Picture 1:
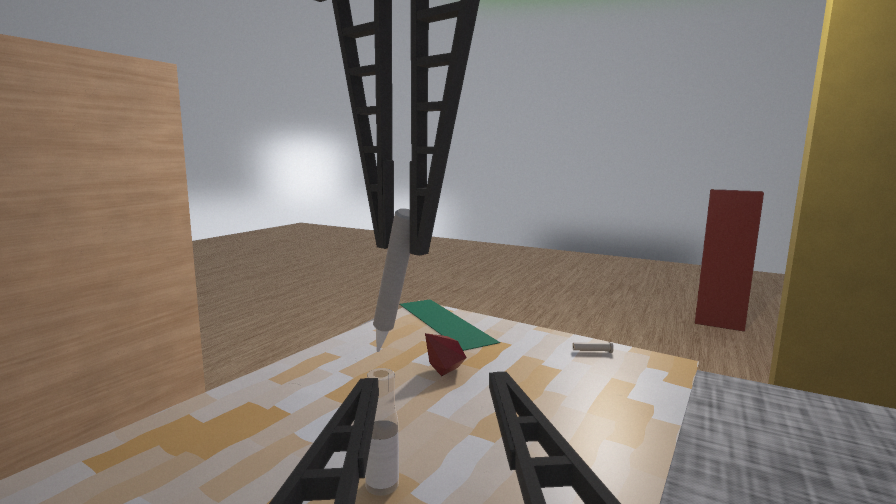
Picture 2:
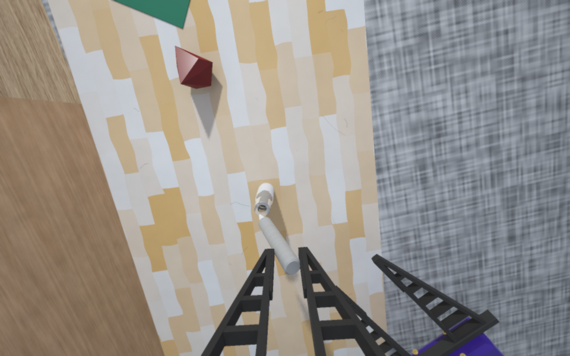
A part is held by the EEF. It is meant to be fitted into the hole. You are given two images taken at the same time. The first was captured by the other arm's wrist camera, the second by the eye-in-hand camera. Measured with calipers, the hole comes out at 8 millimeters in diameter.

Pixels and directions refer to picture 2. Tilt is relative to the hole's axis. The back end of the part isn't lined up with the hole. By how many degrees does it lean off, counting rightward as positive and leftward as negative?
+19°
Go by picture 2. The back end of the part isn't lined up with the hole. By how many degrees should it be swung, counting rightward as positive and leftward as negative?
-19°
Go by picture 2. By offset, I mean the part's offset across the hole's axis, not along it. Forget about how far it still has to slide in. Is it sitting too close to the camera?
No
